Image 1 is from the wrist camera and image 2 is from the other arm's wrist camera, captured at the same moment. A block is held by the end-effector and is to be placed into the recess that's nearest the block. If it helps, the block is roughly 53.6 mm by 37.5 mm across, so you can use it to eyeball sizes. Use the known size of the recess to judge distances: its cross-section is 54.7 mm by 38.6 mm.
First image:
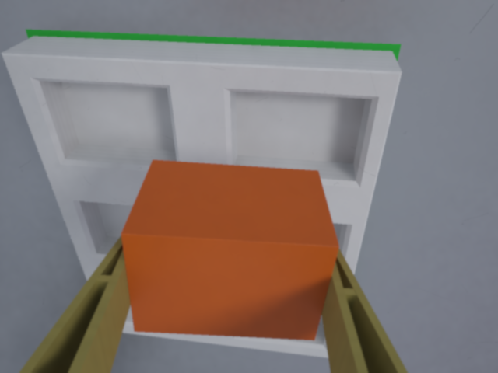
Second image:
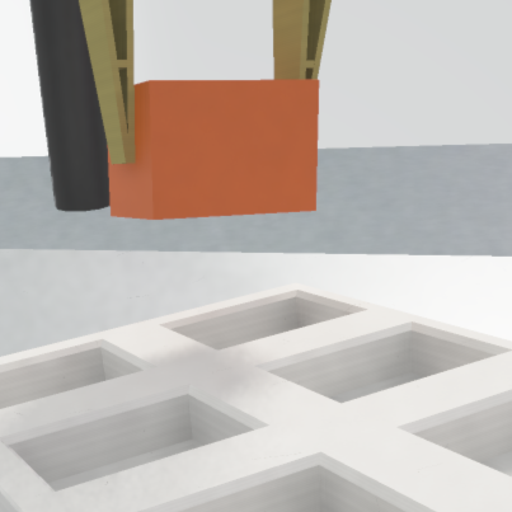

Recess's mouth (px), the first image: (296, 141)
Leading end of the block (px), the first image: (233, 211)
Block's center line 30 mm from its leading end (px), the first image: (229, 274)
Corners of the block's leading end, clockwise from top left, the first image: (152, 159), (318, 170), (301, 255), (158, 247)
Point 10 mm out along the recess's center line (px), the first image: (295, 153)
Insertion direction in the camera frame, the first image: [0.13, -0.59, 0.79]
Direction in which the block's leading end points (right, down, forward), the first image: [0.00, -0.55, 0.84]
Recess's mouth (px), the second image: (260, 317)
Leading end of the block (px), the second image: (210, 213)
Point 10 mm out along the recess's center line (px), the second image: (258, 288)
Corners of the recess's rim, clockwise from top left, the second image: (165, 324), (295, 291), (360, 309), (220, 347)
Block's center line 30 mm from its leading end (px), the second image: (209, 111)
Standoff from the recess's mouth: 39 mm
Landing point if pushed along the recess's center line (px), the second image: (221, 334)
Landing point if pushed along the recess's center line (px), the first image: (248, 152)

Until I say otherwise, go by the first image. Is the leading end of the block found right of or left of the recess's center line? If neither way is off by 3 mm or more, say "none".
Left

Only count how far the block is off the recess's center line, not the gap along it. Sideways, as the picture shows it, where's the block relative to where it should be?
Too far left

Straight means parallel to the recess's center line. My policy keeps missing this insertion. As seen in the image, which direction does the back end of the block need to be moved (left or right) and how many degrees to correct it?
Left, 6.9 degrees

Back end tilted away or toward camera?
toward

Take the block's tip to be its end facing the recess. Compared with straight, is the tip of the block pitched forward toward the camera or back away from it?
The tip is pitched back away from the camera.

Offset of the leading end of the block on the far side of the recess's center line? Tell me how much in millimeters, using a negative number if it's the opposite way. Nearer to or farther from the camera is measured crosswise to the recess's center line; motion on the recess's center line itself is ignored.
9

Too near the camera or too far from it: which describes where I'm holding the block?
Too far from it.

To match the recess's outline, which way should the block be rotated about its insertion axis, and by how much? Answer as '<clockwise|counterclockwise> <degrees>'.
counterclockwise 4.1
